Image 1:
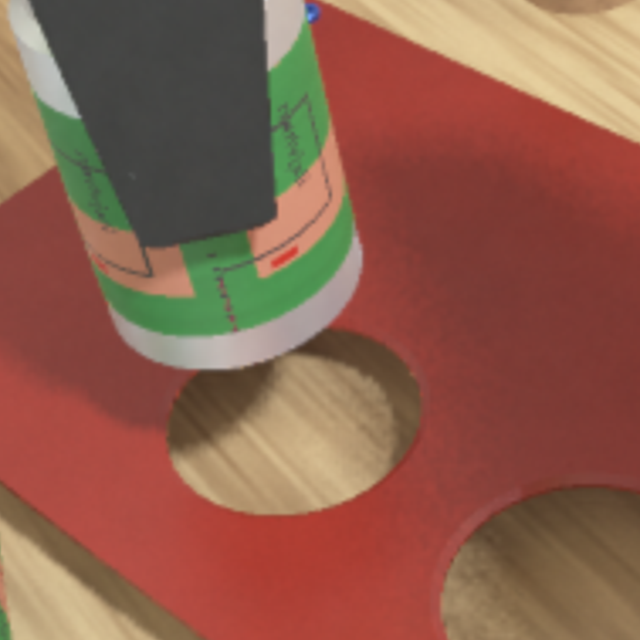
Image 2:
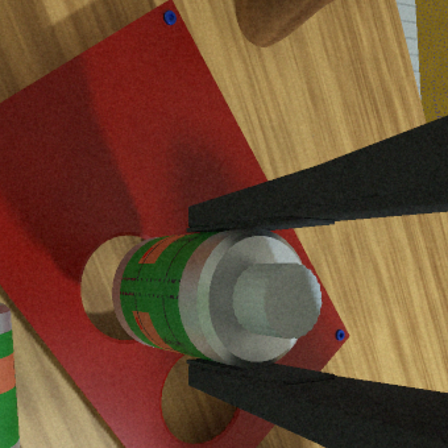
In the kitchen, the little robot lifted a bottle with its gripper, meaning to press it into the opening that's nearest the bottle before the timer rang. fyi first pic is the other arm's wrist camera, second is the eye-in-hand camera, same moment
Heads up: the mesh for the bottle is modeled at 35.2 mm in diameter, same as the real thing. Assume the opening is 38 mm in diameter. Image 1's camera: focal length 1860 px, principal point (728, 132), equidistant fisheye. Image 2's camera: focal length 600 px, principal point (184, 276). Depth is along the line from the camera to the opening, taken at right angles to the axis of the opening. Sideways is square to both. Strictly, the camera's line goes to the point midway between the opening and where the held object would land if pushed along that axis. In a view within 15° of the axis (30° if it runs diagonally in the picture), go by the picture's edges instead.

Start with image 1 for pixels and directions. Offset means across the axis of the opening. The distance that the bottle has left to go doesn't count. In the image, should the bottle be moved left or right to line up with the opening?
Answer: Right

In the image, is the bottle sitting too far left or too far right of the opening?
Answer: Left

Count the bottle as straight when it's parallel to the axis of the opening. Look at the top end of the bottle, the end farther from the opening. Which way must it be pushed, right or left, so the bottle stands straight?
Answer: Right
